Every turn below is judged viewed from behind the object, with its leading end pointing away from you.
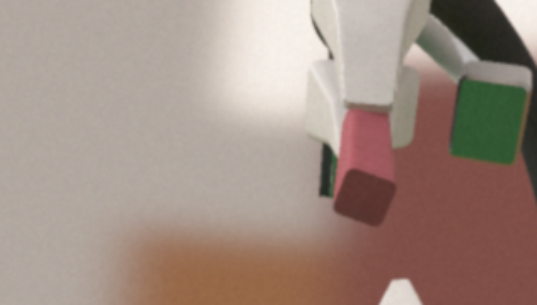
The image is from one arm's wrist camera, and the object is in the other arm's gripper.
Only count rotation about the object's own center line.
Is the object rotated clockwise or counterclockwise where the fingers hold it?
counterclockwise
